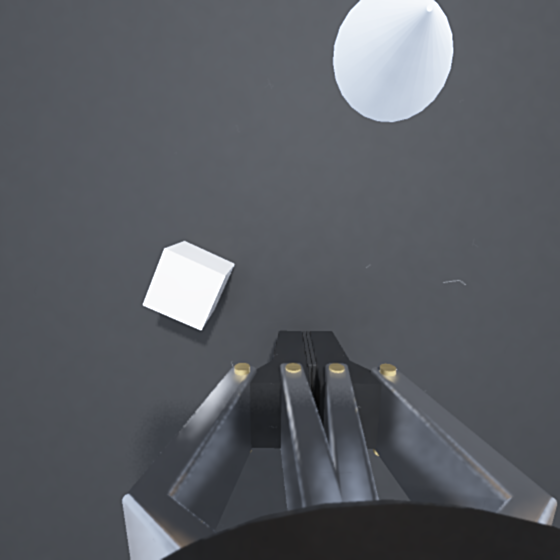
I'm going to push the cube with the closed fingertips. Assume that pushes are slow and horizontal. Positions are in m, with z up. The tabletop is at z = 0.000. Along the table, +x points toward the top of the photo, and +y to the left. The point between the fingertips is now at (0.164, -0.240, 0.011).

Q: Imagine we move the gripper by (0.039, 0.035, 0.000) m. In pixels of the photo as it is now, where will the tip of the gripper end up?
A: (215, 263)

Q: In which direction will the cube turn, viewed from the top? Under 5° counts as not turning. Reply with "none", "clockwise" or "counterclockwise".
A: counterclockwise
